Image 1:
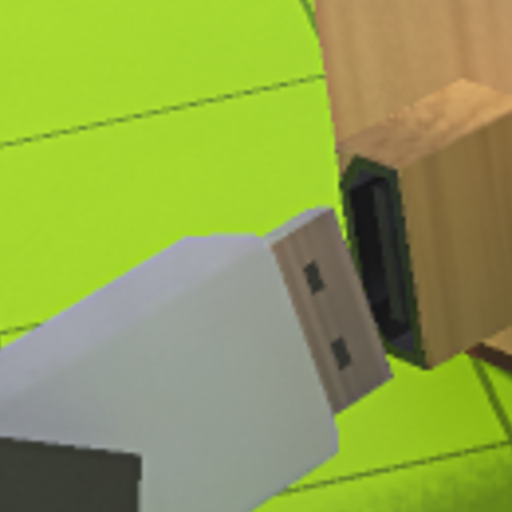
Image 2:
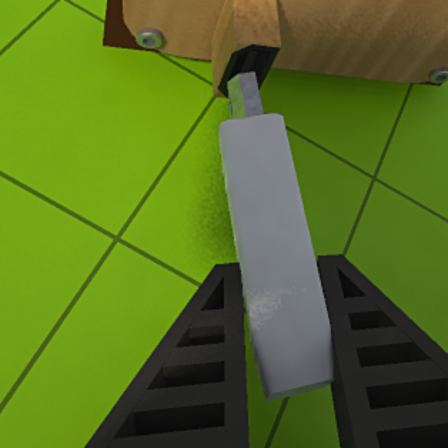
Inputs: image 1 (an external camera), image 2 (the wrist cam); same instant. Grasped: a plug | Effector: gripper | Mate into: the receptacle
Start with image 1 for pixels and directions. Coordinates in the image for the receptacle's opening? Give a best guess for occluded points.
(380, 258)
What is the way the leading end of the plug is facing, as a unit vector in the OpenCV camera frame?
[0.68, -0.49, 0.54]
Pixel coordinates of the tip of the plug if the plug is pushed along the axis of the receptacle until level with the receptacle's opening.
(378, 274)
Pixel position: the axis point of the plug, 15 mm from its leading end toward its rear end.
(209, 379)
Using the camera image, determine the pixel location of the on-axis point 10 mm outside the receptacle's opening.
(279, 312)
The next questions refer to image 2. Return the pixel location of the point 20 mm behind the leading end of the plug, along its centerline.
(262, 203)
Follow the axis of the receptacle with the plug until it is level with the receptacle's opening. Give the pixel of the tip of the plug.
(240, 78)
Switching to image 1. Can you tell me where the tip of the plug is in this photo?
(345, 292)
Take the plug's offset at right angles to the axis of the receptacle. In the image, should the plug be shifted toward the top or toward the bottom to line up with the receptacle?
Toward the top
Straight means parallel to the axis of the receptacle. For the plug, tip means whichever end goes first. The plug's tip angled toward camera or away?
away
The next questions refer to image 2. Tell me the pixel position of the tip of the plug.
(241, 94)
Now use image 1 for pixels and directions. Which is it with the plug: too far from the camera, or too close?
Too far from the camera, 1.2 mm.
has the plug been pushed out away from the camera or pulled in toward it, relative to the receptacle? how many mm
pushed out away from the camera, 1.2 mm
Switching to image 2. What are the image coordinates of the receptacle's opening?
(245, 74)
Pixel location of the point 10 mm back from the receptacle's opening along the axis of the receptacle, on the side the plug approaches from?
(248, 124)
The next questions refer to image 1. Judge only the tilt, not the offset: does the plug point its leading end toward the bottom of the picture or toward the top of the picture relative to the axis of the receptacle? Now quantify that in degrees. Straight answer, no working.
4° up
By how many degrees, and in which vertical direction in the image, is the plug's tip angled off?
4° up
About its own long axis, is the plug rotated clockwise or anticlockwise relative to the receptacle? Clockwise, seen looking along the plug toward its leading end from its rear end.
Anticlockwise
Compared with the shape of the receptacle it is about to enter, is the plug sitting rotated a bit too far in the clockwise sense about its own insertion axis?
No
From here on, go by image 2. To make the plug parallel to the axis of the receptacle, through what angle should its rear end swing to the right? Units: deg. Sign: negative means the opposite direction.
-7
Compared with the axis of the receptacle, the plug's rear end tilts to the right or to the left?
Right
